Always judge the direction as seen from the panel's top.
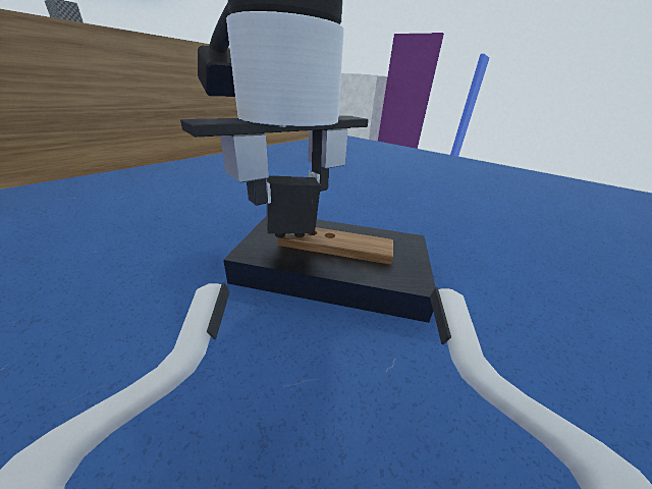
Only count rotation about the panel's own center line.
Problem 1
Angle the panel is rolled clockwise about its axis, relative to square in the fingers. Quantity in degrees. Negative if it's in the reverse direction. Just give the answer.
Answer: 23

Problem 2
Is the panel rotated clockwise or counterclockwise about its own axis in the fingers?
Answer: clockwise
